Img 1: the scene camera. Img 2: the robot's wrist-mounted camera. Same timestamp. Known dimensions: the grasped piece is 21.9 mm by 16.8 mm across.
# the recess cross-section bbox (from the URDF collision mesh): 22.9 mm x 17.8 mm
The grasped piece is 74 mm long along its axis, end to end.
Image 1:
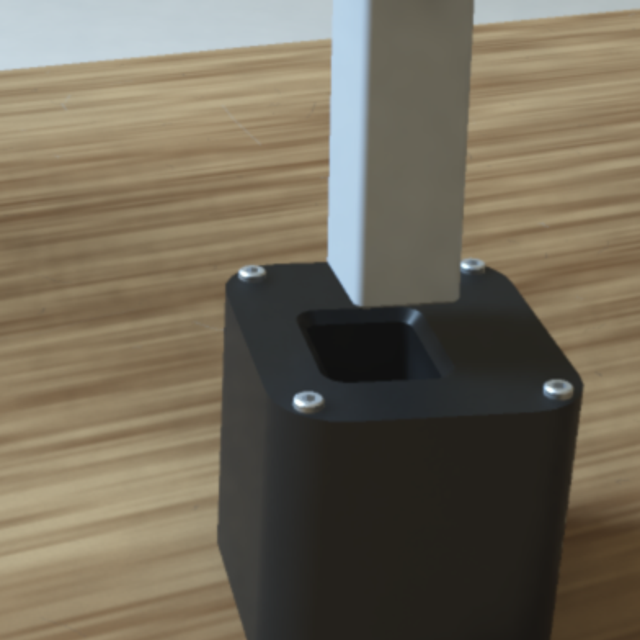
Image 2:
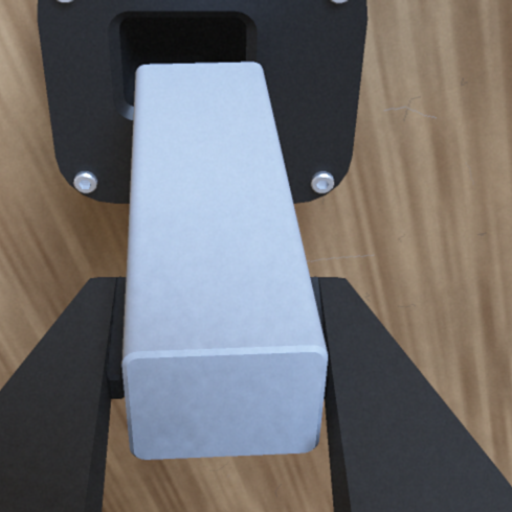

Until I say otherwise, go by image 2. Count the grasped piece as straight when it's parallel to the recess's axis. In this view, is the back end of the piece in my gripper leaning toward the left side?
No

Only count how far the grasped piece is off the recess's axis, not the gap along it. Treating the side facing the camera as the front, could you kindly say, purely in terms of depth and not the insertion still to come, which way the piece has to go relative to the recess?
Toward the front

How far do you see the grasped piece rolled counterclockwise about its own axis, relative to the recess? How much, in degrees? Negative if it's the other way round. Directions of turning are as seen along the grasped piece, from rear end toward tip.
0.1

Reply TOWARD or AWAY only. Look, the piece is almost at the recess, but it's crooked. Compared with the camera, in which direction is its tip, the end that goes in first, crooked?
AWAY

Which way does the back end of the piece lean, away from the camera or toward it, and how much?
Toward the camera, 1.6 degrees.
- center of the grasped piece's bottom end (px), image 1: (391, 281)
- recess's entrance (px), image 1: (373, 343)
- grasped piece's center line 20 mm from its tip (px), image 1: (396, 160)
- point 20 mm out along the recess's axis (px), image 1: (382, 226)
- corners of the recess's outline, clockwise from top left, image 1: (304, 315), (410, 310), (446, 372), (334, 378)
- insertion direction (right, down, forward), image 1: [-0.06, 0.89, 0.45]
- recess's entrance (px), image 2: (183, 68)
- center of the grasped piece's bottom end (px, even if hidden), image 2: (199, 107)
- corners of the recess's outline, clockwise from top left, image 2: (117, 21), (247, 21), (245, 112), (124, 111)
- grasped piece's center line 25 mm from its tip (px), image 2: (206, 180)
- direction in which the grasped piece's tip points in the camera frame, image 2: [-0.05, -0.61, 0.79]
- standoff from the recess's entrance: 9.2 mm
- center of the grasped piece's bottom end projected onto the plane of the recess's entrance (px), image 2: (200, 83)
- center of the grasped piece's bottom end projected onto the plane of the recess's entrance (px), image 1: (387, 334)
